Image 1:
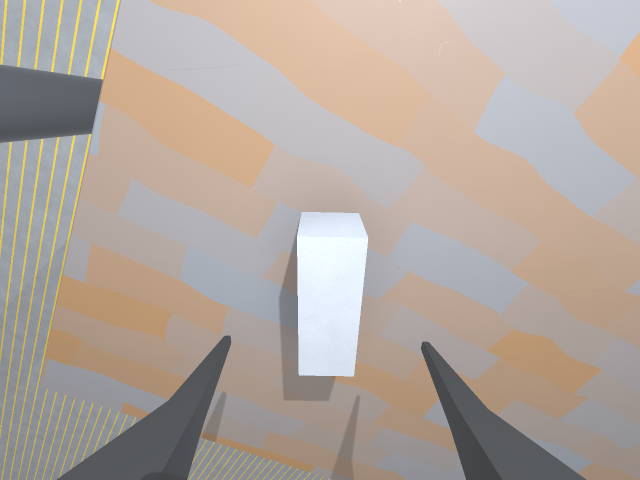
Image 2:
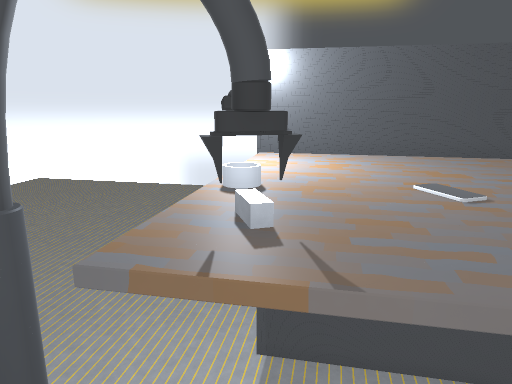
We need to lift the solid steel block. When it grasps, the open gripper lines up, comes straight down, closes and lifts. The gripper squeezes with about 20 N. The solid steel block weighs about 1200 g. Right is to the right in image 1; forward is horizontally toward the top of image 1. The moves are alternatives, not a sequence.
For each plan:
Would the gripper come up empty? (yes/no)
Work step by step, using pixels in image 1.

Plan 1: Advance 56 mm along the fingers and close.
Open fingertips: (254, 279) and (395, 284)
Their height above the table: 7 mm
Way in: clear.
The fingers overlap it by 33 mm from their tips.
Width at the pads: 37 mm
Once gripped, the pads press on it head-on.
Weight: about 1200 g
Center of mass: (328, 295), 2 mm horizontally from the middle of where it's gripped
The pads can hold that.
Answer: no

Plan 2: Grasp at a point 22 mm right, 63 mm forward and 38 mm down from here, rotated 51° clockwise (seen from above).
Open fingertips: (311, 124) and (410, 265)
Their height above the table: 24 mm
Way in: clear.
Between the pads: nothing. They close 6 mm to the side of it.
Answer: yes

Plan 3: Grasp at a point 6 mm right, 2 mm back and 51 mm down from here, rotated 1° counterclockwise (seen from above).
Open fingertips: (262, 288) and (406, 289)
Their height above the table: 12 mm
Way in: clear.
The fingers overlap it by 27 mm from their tips.
Width at the pads: 36 mm
Once gripped, the pads press on it head-on.
Weight: about 1200 g
Center of mass: (328, 295), 1 mm horizontally from the middle of where it's gripped
The pads can hold that.
Answer: no

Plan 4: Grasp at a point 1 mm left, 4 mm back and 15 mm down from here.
Open fingertips: (238, 325) and (411, 330)
Their height above the table: 48 mm
Way in: clear.
Between the pads: nothing. They close 9 mm short of it.
Answer: yes

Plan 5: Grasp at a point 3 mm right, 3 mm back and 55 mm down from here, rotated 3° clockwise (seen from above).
Open fingertips: (257, 281) and (398, 293)
Their height above the table: 8 mm
Way in: clear.
The fingers overlap it by 31 mm from their tips.
Width at the pads: 37 mm
Once gripped, the pads press on it head-on.
Weight: about 1200 g
Center of mass: (328, 295), 1 mm horizontally from the middle of where it's gripped
The pads can hold that.
Answer: no
